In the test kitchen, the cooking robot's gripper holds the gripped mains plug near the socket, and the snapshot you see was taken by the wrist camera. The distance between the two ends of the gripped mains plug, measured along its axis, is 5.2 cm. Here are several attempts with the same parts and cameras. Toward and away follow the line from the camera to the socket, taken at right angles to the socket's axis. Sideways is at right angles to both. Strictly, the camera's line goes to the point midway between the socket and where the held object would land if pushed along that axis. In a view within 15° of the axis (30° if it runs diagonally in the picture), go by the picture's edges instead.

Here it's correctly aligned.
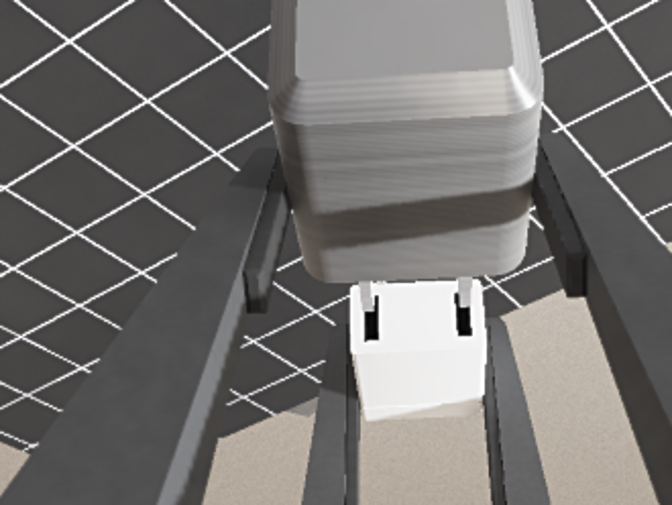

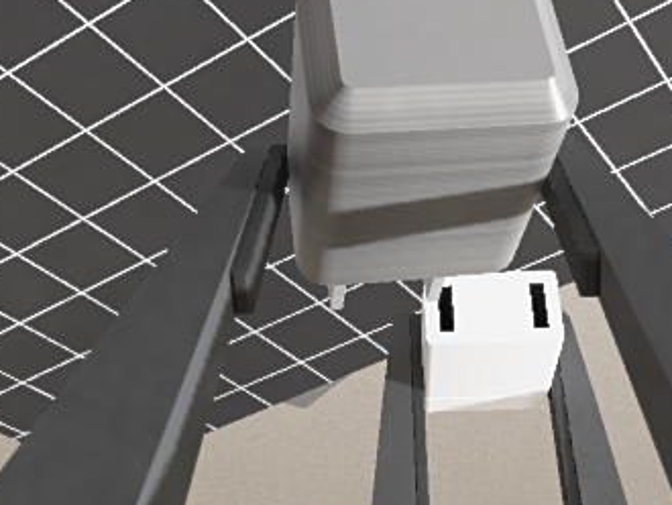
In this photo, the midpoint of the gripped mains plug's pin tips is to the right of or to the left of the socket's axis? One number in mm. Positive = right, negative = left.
-15.1

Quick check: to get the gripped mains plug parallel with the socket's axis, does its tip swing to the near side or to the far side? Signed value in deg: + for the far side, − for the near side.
-1

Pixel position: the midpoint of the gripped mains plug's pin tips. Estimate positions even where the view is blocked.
[381, 285]

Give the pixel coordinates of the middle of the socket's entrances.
[492, 306]

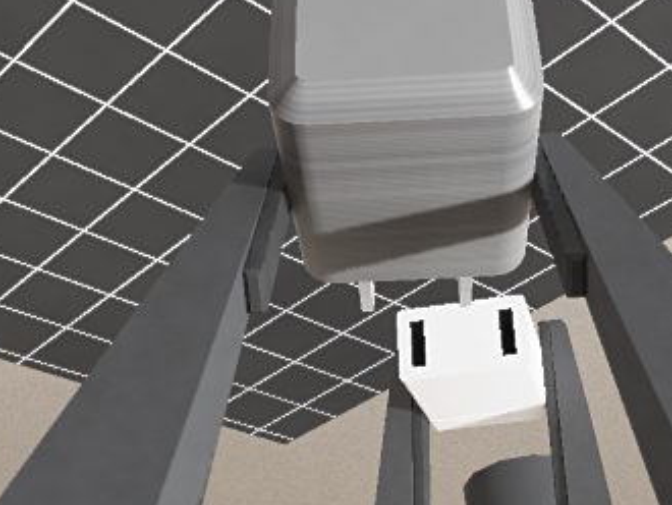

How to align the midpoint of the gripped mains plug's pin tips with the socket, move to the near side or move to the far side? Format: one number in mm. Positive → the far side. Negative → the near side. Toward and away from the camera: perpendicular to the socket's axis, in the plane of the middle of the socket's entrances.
-3.7

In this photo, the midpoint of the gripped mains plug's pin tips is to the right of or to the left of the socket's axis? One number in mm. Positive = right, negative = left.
-2.6

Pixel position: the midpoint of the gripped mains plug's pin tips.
[415, 289]

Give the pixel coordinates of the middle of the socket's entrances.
[462, 337]

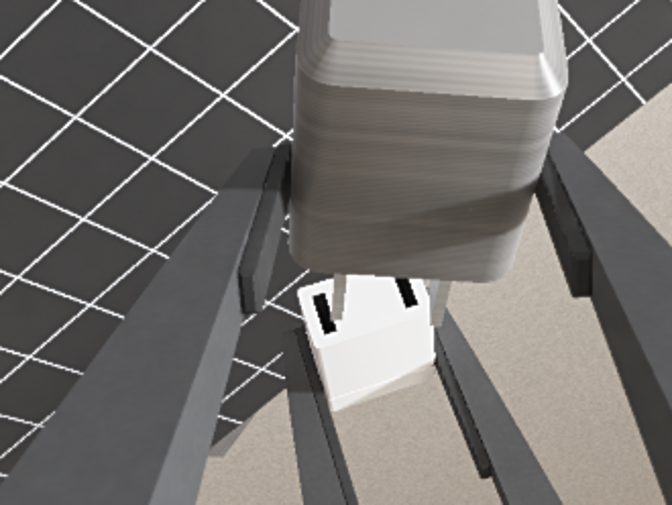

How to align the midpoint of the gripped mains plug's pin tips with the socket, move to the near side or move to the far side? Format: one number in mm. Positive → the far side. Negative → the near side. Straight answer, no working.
10.7

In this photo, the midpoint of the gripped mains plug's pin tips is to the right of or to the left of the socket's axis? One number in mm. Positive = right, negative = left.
2.9

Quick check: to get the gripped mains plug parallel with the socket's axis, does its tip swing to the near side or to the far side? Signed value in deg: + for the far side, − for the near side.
4

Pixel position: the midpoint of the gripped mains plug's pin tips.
[386, 304]

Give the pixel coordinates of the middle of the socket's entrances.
[364, 300]

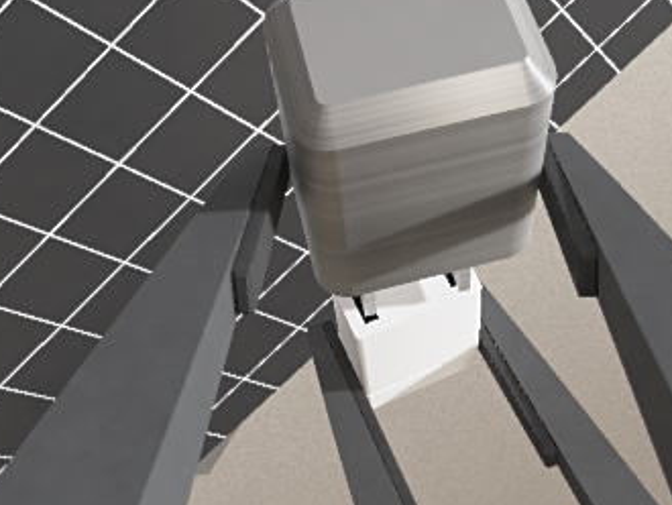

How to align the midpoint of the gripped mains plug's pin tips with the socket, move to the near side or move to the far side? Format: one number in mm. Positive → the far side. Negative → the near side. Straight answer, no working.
1.5

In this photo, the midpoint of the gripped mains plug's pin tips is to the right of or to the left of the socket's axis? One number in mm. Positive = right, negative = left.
0.9

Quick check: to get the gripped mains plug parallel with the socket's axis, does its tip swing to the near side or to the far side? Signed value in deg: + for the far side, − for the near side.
-2

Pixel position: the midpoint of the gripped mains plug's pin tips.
[411, 283]

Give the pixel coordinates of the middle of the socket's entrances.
[405, 282]

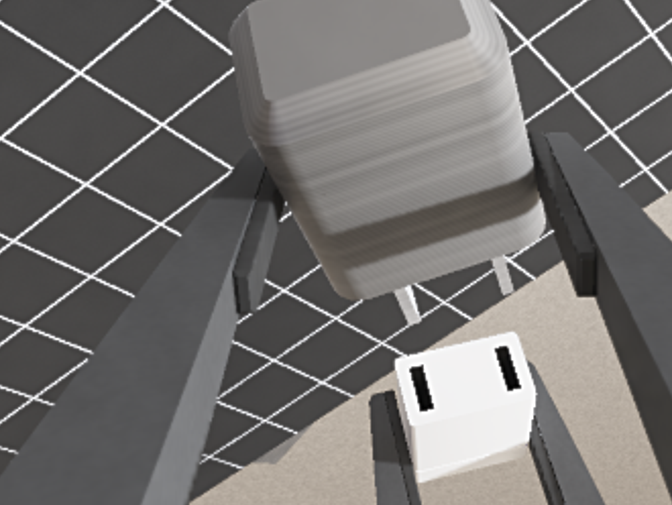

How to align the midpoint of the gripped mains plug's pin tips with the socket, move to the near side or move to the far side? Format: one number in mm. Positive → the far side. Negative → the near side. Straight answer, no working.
-4.1

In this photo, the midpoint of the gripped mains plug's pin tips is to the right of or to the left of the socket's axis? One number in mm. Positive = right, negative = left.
-1.4

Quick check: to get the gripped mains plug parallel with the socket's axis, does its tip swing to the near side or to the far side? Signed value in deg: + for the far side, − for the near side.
1

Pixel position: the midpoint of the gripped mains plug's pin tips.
[456, 289]

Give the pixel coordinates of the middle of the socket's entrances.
[464, 377]

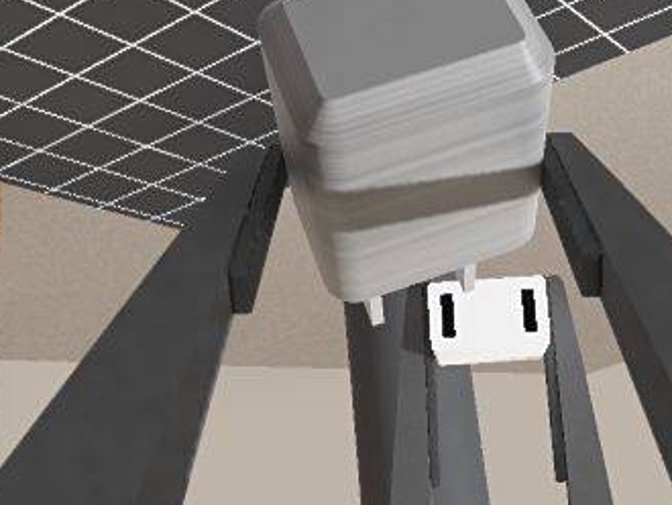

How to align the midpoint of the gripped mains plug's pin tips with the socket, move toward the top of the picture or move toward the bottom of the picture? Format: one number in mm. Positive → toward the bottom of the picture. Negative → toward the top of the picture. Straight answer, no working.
-0.7

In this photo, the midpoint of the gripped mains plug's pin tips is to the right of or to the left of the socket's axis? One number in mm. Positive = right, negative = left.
-9.8

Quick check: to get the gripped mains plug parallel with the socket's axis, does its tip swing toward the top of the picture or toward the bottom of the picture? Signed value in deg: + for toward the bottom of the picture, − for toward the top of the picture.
-19

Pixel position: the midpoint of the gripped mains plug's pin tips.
[415, 289]

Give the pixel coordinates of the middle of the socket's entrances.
[488, 312]

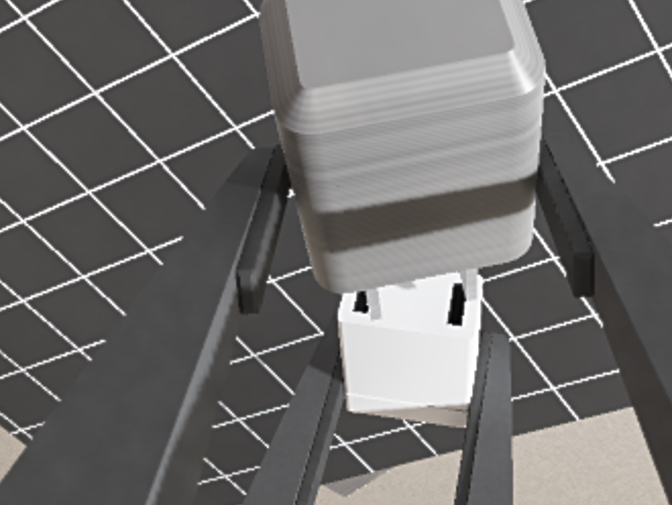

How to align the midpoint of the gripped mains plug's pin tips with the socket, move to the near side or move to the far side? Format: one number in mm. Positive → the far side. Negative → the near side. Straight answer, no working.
1.4

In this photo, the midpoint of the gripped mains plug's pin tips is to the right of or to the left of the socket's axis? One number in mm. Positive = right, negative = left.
1.2

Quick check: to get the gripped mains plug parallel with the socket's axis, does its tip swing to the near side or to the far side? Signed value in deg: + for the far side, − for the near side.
-7

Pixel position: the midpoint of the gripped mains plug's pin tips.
[420, 290]

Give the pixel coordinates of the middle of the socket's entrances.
[410, 297]
